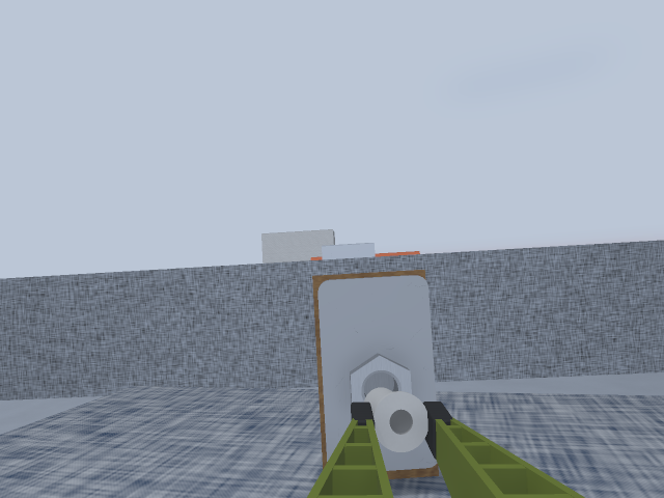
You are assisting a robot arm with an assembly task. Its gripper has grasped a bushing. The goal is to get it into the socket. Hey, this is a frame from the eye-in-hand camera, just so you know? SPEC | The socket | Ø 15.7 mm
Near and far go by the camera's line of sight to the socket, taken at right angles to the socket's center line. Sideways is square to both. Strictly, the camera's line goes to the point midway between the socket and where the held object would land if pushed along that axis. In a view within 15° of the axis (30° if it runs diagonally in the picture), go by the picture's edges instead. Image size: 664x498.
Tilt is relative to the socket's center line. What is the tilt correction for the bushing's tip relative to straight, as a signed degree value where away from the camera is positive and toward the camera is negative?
-3°
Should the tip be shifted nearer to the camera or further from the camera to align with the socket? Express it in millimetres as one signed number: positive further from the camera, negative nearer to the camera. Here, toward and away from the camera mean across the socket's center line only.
4
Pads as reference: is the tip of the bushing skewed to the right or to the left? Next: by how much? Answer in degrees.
8° left
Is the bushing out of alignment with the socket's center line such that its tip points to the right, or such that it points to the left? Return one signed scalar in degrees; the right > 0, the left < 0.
-8
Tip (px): (381, 405)
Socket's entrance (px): (381, 390)
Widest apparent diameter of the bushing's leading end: 37 px
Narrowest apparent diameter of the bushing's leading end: 35 px
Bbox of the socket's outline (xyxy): [364, 373, 398, 408]
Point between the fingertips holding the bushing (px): (396, 418)
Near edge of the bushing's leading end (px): (373, 389)
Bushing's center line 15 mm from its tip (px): (390, 413)
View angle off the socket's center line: 16°
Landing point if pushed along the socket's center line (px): (372, 385)
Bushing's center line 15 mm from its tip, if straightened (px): (386, 418)
